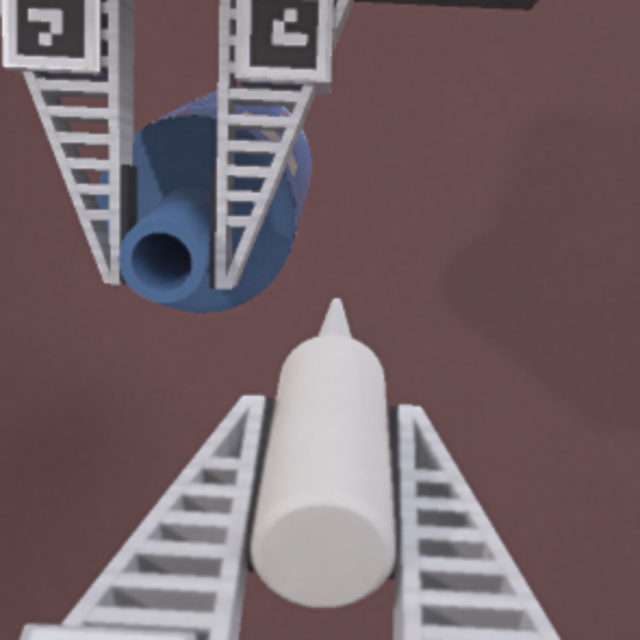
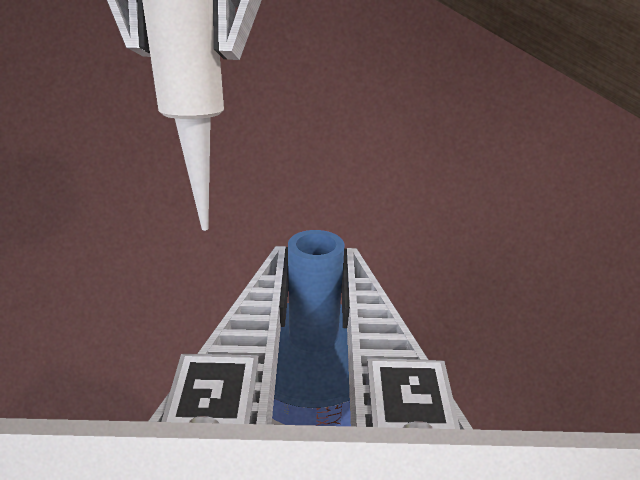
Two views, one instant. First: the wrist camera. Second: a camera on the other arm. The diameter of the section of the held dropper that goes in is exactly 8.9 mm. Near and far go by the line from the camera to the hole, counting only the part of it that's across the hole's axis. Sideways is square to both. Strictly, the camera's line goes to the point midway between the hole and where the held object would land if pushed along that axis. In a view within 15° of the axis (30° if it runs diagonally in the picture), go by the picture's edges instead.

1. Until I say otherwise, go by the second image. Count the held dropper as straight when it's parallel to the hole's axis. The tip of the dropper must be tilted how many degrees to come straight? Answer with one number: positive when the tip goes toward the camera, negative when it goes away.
-4.1°
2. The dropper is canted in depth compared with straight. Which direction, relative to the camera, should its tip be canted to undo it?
Away from the camera
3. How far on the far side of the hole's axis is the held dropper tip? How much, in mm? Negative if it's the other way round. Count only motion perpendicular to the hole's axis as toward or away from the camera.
11
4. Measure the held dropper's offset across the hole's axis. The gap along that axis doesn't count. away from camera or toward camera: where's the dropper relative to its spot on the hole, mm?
away from camera, 11 mm
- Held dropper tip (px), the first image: (336, 302)
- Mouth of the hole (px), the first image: (161, 262)
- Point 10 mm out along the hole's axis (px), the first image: (150, 276)
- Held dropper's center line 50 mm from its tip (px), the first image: (329, 439)
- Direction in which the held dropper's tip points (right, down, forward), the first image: [0.00, -0.42, 0.91]
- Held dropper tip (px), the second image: (205, 229)
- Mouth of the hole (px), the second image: (316, 243)
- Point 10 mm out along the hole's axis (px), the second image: (317, 211)
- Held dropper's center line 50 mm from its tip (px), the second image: (183, 34)
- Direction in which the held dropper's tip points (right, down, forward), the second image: [-0.02, 0.89, 0.45]
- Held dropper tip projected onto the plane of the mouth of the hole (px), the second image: (205, 229)
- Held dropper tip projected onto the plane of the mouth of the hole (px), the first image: (336, 302)
